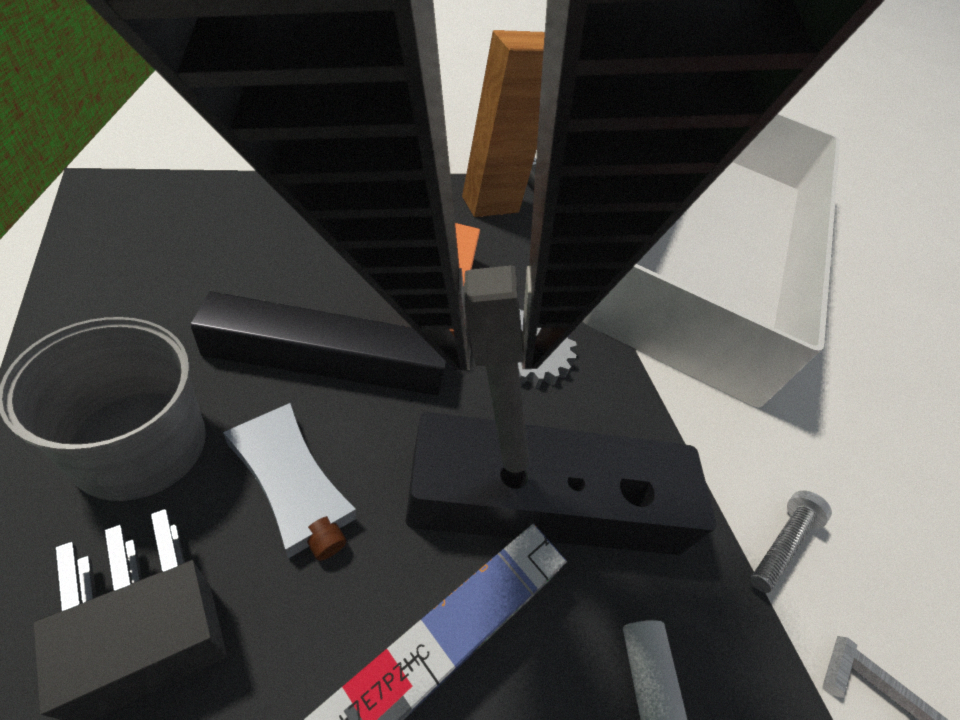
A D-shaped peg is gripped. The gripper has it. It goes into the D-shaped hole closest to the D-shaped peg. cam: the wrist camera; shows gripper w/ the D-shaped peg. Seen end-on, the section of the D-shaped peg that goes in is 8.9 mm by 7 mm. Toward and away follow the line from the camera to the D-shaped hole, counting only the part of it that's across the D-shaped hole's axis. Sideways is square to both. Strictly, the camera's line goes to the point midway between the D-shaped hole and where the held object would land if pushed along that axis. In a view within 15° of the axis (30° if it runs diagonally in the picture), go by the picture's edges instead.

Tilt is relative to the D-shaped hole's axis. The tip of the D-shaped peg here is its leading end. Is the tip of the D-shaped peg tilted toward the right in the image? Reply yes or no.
yes
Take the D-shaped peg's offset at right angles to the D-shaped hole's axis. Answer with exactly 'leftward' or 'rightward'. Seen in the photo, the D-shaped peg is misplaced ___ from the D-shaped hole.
leftward
